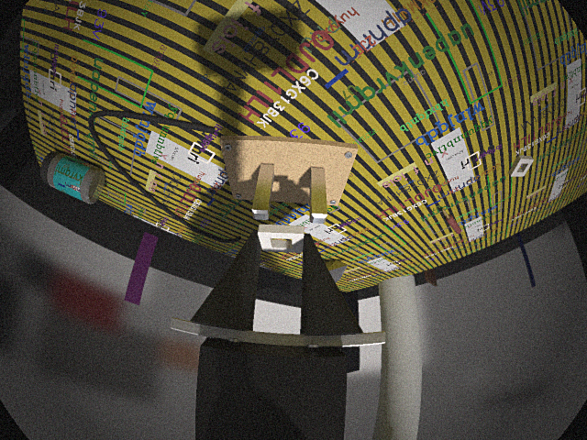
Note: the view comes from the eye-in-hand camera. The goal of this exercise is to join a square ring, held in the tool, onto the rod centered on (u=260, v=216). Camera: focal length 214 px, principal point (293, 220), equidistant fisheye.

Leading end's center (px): (282, 235)
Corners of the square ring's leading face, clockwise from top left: (258, 223), (304, 225), (302, 245), (263, 243)
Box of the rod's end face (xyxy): [254, 213, 265, 219]
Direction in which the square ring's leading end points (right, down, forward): [0.04, -0.84, 0.54]
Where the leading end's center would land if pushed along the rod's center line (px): (283, 218)
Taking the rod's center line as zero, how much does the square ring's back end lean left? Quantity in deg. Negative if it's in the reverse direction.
0
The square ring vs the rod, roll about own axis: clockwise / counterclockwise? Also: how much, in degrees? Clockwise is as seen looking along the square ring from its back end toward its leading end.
3° counterclockwise
